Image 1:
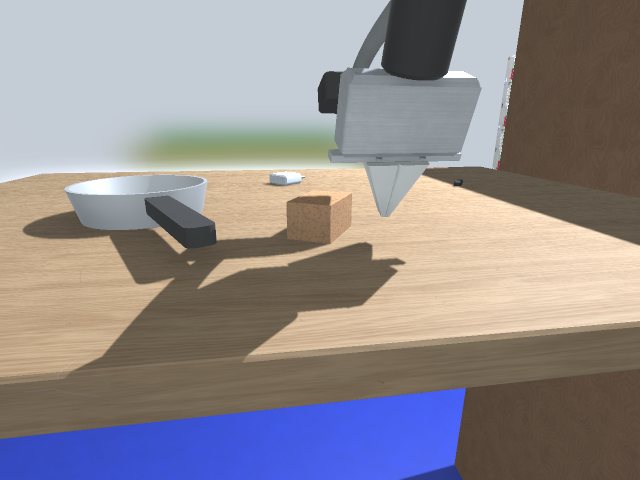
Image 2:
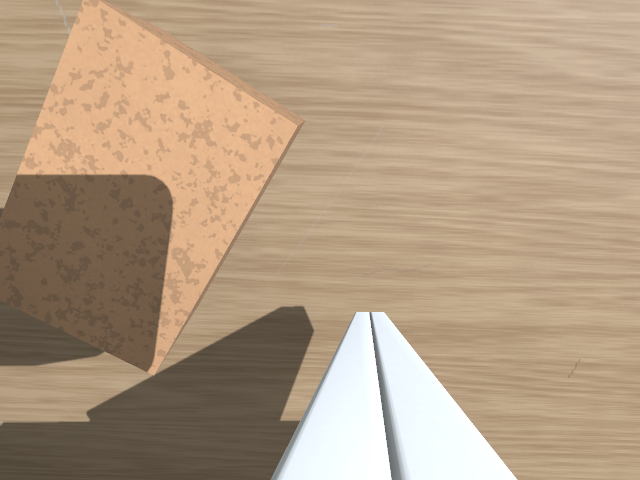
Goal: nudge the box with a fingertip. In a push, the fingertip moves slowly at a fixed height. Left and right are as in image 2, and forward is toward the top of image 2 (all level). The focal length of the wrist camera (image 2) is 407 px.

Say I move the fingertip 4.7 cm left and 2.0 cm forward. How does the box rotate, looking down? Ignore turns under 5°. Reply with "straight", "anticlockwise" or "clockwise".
clockwise

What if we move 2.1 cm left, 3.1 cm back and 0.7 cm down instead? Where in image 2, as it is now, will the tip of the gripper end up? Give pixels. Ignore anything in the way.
[283, 410]
